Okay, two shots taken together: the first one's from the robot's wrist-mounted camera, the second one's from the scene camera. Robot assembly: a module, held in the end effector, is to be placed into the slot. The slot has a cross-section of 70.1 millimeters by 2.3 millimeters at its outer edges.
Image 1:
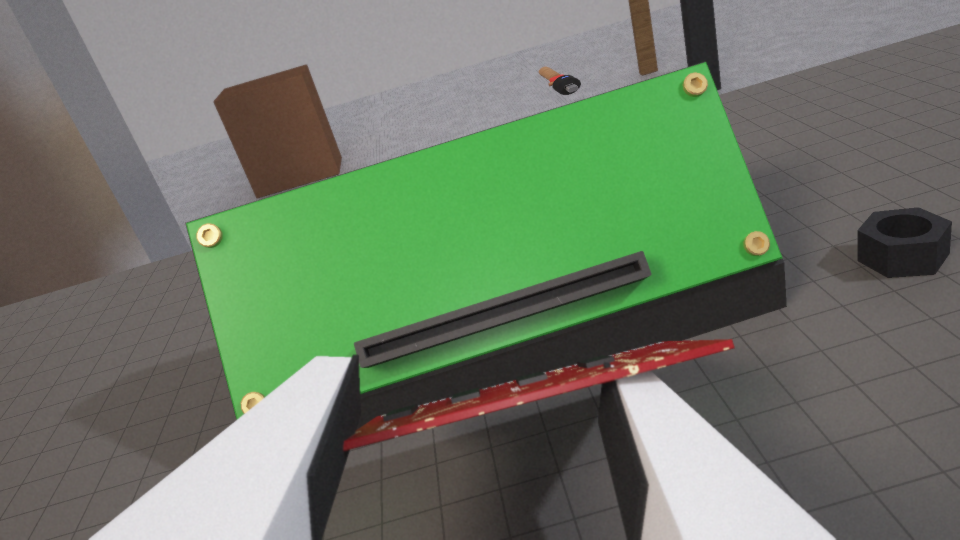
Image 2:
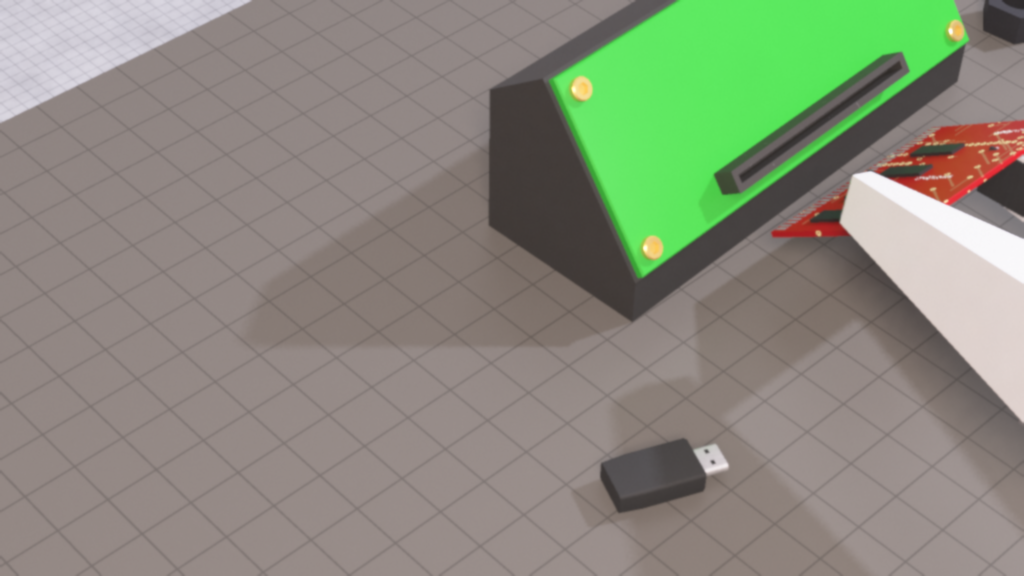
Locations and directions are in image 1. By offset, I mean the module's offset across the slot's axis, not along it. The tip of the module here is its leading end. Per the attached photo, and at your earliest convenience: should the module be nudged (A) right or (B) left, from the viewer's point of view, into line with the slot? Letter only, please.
B

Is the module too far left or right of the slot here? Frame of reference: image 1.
right

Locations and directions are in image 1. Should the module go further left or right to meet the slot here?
left

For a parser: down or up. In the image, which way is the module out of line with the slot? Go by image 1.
down

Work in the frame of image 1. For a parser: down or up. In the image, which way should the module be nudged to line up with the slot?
up

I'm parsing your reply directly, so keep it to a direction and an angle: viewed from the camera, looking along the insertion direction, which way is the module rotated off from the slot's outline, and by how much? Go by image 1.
clockwise 3°

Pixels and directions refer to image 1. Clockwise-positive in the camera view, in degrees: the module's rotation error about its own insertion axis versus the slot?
3°

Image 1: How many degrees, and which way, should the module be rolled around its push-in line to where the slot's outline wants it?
3° counterclockwise.

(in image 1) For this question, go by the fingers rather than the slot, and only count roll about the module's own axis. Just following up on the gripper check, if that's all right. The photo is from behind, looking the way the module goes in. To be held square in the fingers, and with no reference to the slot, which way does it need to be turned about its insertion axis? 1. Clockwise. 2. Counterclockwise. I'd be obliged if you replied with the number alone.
1

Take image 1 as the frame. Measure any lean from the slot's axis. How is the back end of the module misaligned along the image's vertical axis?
Tilted down
